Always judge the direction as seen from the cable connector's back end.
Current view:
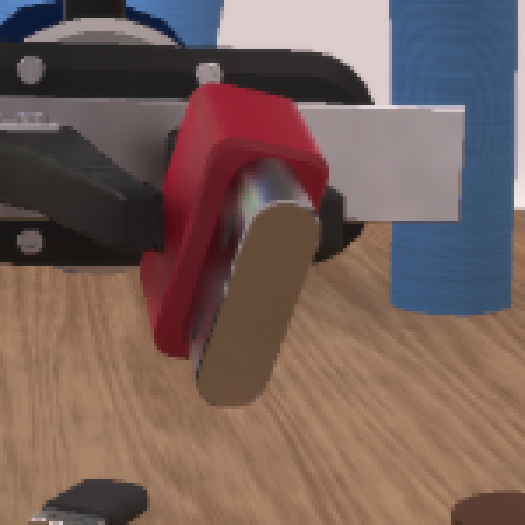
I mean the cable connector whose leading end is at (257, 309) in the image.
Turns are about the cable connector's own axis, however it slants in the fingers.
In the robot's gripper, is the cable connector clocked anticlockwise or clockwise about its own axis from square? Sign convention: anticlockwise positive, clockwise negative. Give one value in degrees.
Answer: 12

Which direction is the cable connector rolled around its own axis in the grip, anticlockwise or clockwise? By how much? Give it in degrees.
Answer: 12° anticlockwise
